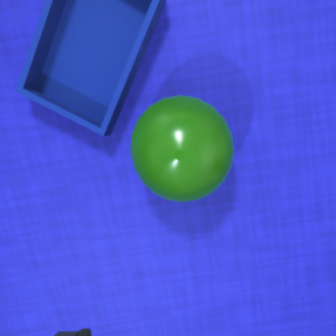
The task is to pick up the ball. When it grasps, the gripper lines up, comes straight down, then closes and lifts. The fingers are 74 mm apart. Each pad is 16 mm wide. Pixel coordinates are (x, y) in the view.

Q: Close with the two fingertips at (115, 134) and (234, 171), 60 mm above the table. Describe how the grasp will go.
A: It slips out of the fingers as they lift.
